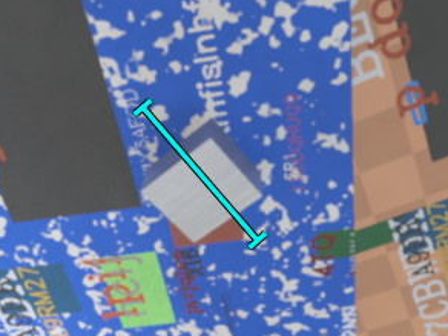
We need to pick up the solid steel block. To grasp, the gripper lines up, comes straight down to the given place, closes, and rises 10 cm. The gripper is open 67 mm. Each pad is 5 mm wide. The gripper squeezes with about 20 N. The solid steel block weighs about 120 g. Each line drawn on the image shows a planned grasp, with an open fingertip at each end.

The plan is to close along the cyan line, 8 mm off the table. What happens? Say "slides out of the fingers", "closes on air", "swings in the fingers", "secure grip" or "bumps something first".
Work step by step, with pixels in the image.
Open fingertips: (142, 107) and (257, 240)
Way in: clear.
The fingers overlap it by 9 mm from their tips.
Width at the pads: 28 mm
Once gripped, the pads press on it head-on.
Weight: about 120 g
Center of mass: (202, 182), 1 mm horizontally from the middle of where it's gripped
The pads can hold that.
Answer: secure grip
